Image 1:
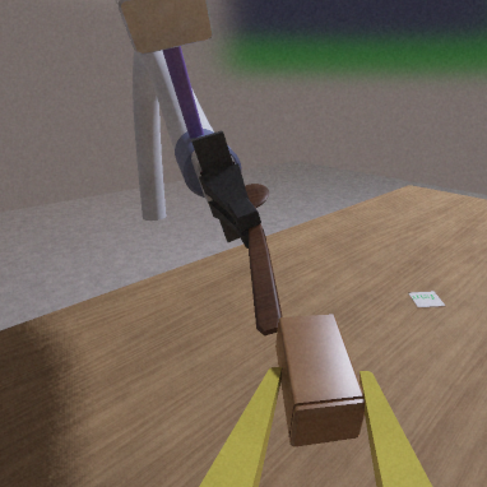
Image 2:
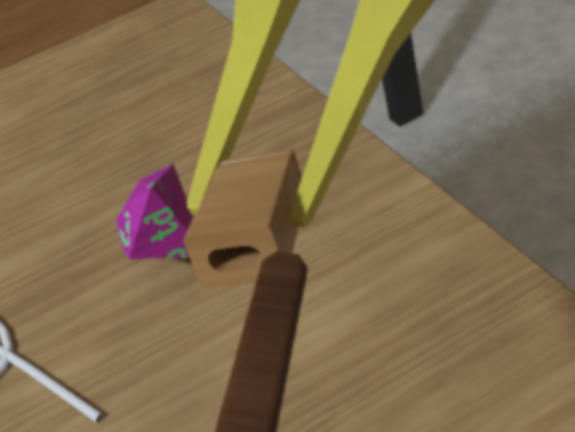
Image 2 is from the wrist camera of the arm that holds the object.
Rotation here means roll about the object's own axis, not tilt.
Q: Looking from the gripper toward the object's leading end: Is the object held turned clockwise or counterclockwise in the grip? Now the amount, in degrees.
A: 0°
